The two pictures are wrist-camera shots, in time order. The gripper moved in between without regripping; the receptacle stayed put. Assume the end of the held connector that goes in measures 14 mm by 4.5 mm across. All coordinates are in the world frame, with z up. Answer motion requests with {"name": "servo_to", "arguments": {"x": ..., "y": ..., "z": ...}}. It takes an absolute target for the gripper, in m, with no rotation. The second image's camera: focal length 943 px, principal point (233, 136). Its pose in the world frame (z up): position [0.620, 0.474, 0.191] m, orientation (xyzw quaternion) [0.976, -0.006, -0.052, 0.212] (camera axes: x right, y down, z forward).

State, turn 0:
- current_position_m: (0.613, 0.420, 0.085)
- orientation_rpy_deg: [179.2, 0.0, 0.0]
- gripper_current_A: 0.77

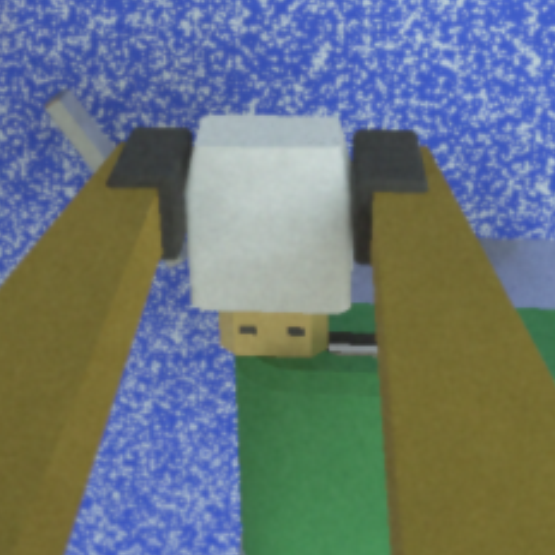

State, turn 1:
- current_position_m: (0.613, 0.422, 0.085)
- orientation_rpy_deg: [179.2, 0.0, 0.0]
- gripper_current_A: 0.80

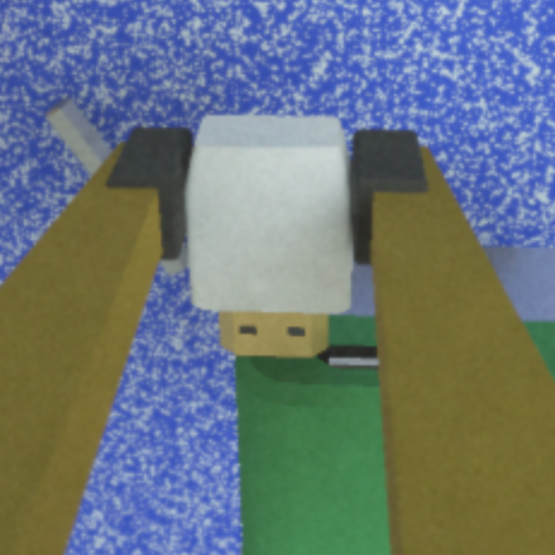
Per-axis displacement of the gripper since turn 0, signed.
(0.000, 0.002, 0.000)

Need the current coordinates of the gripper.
(0.613, 0.422, 0.085)

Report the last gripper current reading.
0.80 A
